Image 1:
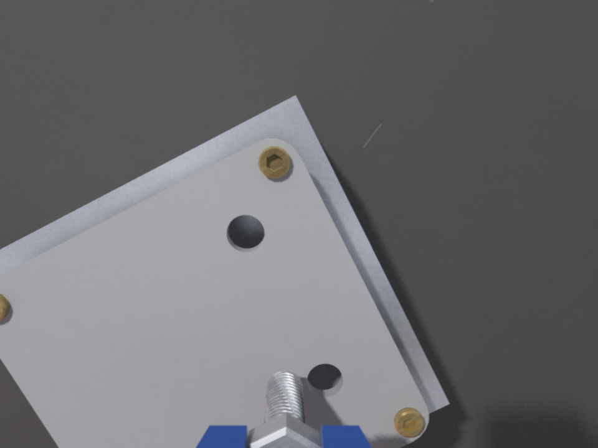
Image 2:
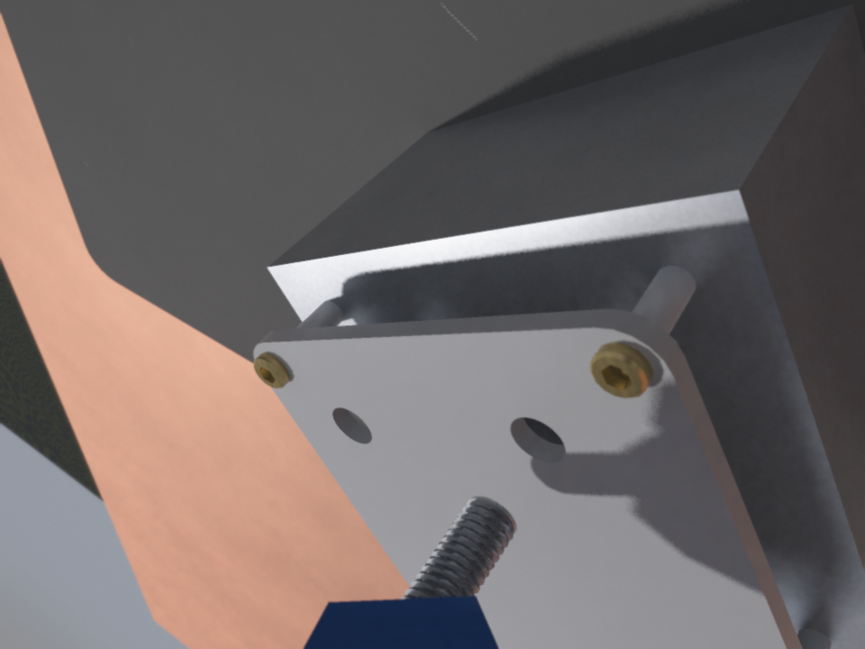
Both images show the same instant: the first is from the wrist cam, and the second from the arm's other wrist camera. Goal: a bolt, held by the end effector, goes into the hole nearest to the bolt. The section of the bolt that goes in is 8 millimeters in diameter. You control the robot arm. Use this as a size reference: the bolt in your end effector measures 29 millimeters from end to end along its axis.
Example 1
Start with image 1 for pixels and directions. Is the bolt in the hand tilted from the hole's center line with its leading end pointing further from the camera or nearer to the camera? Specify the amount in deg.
0.0°

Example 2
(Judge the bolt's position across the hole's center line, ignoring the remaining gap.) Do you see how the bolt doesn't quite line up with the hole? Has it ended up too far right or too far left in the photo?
It's ended up too far left.

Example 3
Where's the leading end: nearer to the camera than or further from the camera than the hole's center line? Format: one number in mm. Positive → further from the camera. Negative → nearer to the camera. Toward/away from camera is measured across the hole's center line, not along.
-3

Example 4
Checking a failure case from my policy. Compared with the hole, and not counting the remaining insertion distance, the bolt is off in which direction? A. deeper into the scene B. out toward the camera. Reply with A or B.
B

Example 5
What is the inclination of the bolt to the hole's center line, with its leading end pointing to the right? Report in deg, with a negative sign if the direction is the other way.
0.0
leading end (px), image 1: (284, 386)
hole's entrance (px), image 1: (325, 380)
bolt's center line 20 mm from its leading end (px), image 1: (284, 439)
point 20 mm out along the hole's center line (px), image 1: (332, 427)
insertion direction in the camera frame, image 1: [-0.02, -0.17, 0.98]
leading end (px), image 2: (493, 514)
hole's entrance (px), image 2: (537, 440)
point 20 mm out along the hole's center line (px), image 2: (461, 554)
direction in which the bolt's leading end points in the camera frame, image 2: [0.54, -0.60, 0.59]
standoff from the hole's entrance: 8 mm
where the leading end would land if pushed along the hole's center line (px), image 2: (520, 473)
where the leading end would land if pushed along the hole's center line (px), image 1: (284, 370)
